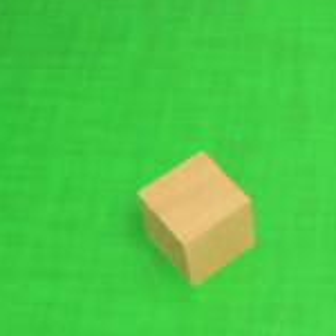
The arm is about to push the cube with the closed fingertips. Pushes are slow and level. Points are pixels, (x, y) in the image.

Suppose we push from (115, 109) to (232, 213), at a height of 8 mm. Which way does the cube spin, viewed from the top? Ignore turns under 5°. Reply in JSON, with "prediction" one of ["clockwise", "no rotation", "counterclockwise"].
{"prediction": "clockwise"}
